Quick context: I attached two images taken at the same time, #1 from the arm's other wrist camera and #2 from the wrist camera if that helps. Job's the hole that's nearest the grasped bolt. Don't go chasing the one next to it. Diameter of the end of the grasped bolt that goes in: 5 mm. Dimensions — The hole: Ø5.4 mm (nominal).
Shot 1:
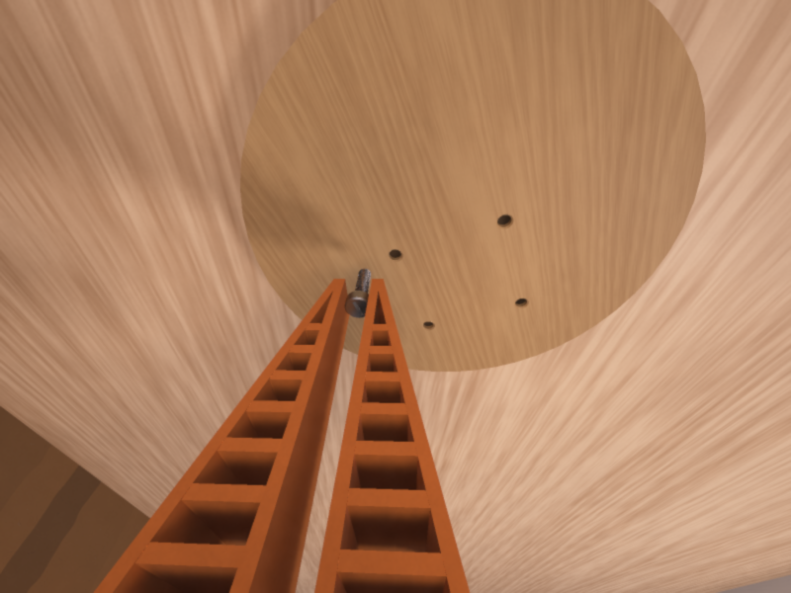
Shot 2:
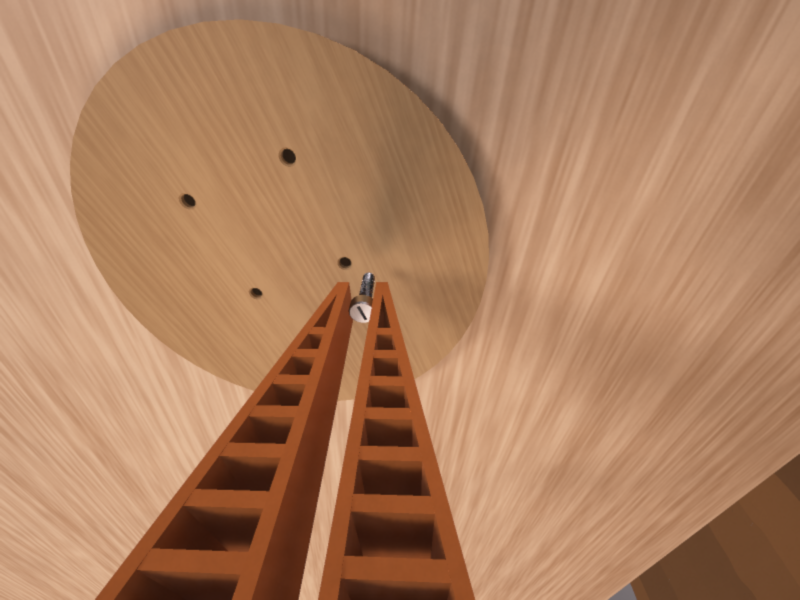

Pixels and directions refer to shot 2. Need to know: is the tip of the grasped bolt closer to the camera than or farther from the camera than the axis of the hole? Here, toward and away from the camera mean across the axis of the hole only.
closer
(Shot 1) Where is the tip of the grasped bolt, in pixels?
[364, 273]
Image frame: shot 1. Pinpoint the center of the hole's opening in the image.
[395, 255]
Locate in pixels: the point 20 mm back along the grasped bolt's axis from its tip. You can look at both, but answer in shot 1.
[358, 305]
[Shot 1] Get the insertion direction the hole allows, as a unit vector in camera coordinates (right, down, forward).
[0.03, -0.66, 0.75]
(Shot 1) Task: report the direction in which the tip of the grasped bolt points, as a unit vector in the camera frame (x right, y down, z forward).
[0.04, -0.62, 0.79]
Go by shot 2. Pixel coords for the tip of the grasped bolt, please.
[369, 277]
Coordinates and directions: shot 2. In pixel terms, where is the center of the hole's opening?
[345, 263]
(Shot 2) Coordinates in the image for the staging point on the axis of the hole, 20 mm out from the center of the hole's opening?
[335, 289]
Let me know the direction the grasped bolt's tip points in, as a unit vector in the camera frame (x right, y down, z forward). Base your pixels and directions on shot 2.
[0.04, -0.62, 0.79]
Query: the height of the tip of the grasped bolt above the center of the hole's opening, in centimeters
1.18 cm
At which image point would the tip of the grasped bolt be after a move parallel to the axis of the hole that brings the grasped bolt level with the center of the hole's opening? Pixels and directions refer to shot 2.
[372, 262]
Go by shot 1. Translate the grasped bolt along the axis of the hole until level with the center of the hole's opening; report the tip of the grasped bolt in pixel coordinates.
[367, 256]
